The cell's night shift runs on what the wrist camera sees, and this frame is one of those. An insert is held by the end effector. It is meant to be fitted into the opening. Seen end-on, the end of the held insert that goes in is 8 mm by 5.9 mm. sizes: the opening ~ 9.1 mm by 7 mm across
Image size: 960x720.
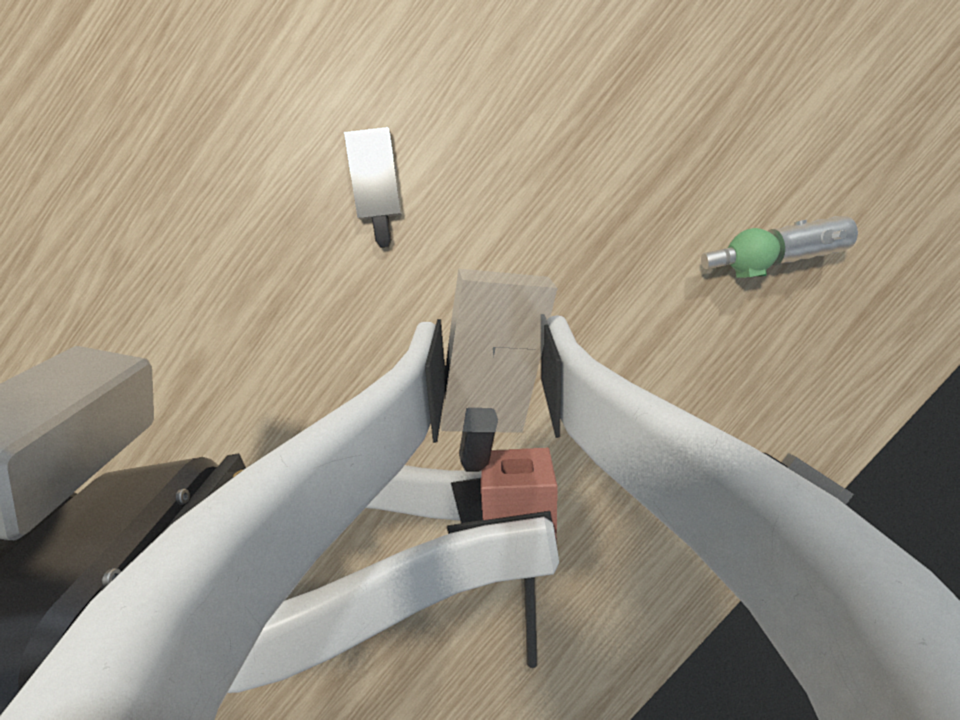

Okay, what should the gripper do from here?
Tilt the insert's tail end 12° left and 6° to the far side, pivoting on its tip. Twist it 10° clockwise, as seen from its tail end. Shift the insert 12.6 mm right and 0.8 mm to the far side. Then slide it straight in.
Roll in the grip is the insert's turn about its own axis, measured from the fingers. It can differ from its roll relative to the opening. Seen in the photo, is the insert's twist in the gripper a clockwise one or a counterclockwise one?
It's a counterclockwise twist.
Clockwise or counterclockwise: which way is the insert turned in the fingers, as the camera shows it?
counterclockwise
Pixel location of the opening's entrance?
(517, 466)
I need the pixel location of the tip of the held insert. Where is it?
(471, 467)
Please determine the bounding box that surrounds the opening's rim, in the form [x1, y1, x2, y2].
[500, 458, 534, 474]
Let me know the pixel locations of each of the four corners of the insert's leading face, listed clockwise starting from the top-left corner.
(463, 463), (478, 463), (480, 471), (464, 471)
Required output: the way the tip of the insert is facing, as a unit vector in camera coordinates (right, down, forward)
[-0.15, 0.86, 0.48]
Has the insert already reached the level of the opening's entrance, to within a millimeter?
Yes
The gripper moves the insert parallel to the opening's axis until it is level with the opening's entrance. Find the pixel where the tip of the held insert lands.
(472, 469)
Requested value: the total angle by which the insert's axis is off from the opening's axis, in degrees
13°
